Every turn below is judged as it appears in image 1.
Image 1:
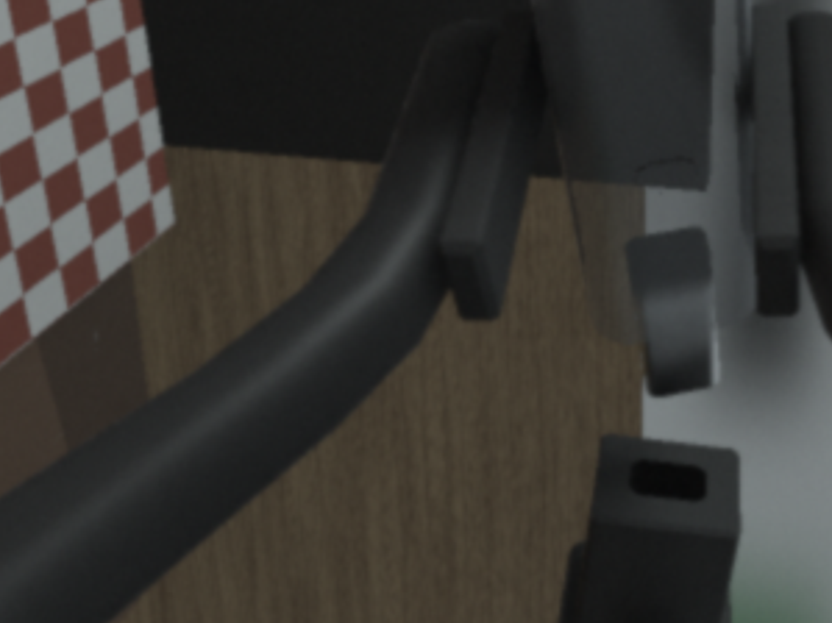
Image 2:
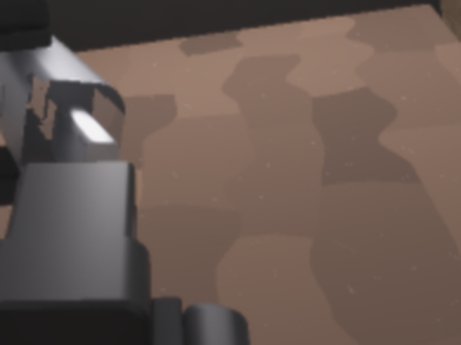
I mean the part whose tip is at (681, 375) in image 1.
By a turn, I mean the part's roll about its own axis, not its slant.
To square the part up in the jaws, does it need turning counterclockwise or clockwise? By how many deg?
Clockwise, 12 deg
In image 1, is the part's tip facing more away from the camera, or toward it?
Away
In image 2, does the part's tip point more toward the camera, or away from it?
Toward
